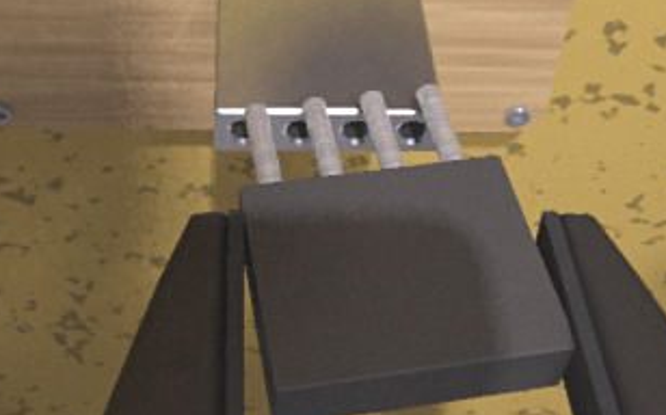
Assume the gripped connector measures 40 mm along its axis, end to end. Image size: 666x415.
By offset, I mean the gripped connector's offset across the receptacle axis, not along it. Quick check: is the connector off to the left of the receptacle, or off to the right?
It's off to the right.

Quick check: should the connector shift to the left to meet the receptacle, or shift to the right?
It should shift to the left.

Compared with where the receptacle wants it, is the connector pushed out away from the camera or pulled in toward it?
Pulled in

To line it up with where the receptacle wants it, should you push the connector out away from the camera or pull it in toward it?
Push out

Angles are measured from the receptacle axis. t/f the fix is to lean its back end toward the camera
true

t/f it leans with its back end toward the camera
false

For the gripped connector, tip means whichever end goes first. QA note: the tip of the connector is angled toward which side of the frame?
Left

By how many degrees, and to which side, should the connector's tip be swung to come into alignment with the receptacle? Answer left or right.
8.2 degrees, right
